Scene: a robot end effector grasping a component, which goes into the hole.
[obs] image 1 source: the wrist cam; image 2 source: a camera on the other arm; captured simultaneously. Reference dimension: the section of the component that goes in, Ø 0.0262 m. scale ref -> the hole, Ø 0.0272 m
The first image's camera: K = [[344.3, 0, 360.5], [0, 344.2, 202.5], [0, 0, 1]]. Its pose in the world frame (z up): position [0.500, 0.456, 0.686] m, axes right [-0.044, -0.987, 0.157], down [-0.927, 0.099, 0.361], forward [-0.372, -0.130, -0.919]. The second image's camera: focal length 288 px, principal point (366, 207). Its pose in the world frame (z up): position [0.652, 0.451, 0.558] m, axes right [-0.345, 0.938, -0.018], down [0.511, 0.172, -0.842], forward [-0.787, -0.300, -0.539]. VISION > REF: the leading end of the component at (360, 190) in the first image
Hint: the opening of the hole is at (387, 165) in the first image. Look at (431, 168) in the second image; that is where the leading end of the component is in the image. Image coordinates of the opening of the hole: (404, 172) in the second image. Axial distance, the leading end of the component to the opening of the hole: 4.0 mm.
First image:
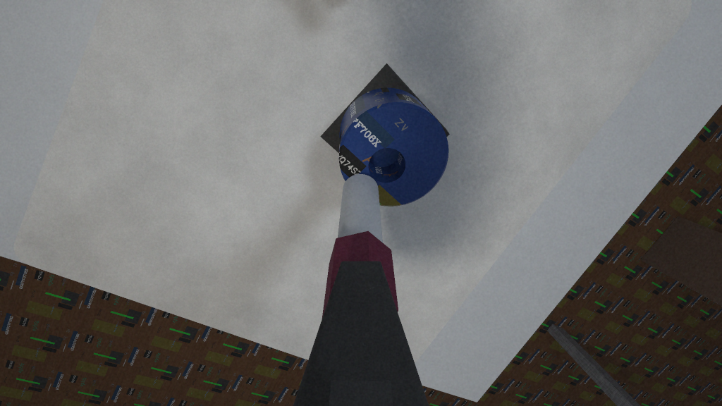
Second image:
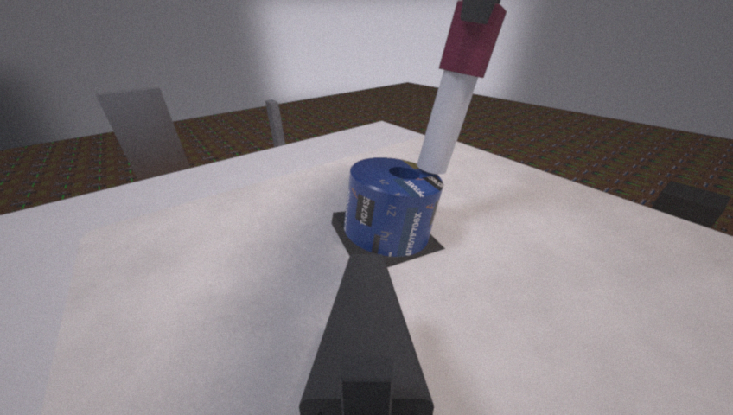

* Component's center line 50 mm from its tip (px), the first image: (360, 228)
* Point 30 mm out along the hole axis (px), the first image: (392, 183)
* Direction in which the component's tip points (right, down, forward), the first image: [0.00, -0.50, 0.87]
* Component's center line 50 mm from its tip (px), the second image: (449, 110)
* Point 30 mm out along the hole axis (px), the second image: (411, 138)
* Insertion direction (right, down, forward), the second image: [-0.13, 0.87, 0.48]
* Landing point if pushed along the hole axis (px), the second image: (430, 172)
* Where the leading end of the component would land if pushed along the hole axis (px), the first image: (360, 187)
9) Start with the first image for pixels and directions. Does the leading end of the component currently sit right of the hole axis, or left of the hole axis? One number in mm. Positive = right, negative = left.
-22.5
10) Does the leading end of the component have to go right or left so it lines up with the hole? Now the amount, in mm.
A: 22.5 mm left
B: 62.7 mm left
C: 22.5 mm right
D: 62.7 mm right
C
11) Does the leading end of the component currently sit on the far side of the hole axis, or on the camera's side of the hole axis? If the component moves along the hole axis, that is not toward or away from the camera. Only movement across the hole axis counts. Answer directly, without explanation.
Far side
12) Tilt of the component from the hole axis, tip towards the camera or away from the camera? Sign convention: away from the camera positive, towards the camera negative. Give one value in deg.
-1
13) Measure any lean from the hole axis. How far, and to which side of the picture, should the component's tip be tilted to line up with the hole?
3° to the left
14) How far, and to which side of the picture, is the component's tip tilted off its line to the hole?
3° to the right
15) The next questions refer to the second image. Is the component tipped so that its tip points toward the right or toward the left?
Its tip points toward the left.
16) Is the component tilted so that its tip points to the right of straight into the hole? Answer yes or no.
no
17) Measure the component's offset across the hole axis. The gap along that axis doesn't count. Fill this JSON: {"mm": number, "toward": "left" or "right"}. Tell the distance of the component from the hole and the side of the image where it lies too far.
{"mm": 21.8, "toward": "right"}
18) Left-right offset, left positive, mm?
-21.8 mm
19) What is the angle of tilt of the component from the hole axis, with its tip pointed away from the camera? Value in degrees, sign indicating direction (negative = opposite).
-1
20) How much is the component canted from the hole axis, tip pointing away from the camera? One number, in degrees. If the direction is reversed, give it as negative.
-1
